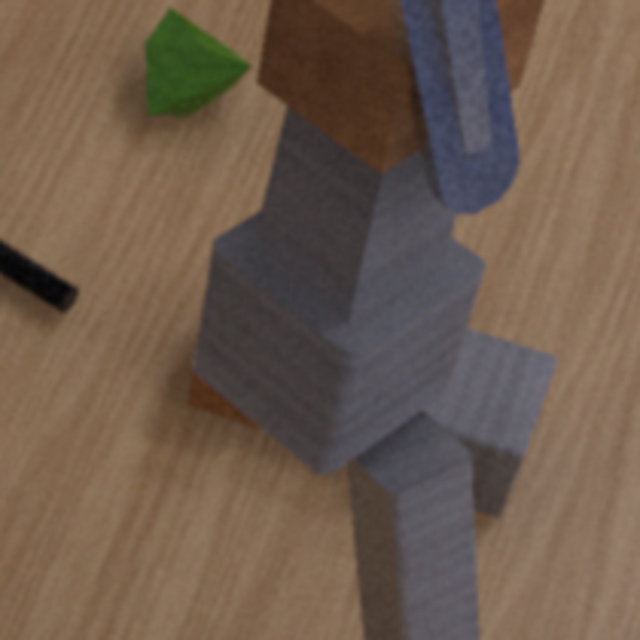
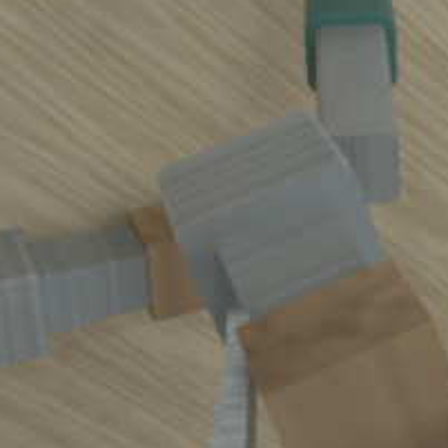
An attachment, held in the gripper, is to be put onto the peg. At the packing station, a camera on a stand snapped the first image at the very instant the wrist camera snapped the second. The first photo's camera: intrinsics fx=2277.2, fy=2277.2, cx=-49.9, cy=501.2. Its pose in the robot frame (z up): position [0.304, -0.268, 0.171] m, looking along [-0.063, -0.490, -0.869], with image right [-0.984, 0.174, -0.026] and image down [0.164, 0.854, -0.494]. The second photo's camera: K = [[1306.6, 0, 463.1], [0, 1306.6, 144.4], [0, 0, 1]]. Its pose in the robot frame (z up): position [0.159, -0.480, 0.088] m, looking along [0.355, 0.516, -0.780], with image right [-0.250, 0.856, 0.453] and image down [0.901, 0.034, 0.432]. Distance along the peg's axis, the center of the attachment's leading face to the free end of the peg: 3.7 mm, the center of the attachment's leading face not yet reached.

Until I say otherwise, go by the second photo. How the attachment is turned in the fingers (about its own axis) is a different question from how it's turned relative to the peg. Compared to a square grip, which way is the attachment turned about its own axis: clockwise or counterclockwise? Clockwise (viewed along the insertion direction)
Counterclockwise

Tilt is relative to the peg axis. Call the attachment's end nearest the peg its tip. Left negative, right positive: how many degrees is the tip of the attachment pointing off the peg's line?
-13°

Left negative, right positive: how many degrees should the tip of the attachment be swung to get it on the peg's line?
13°

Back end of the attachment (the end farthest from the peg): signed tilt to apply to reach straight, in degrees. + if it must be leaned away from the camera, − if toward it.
8°

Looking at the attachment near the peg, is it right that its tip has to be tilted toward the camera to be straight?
Yes

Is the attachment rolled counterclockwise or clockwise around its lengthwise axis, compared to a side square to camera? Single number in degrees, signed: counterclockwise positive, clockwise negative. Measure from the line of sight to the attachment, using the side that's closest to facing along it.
-4

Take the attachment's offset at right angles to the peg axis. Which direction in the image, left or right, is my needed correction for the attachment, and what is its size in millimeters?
Right, 13.9 mm

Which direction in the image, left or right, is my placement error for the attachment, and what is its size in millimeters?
Left, 13.9 mm

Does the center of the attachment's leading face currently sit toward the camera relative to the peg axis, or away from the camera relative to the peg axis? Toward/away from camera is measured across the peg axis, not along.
Away

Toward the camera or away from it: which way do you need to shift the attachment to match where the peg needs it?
Toward

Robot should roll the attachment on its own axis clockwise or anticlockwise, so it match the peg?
clockwise

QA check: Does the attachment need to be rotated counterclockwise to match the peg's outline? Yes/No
No
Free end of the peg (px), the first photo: (407, 451)
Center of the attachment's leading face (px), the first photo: (320, 377)
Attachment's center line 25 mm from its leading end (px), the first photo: (354, 229)
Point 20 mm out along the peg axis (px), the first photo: (397, 318)
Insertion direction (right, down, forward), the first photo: [0.18, 0.74, 0.65]
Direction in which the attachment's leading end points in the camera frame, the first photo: [-0.03, 0.63, 0.78]
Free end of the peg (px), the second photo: (359, 170)
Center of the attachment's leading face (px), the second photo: (260, 208)
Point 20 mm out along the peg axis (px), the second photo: (364, 247)
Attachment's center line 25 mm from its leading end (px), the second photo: (301, 286)
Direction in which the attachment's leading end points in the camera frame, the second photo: [-0.34, -0.35, 0.88]
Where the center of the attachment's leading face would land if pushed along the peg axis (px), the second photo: (261, 194)
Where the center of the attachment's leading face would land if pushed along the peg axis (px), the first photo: (322, 400)
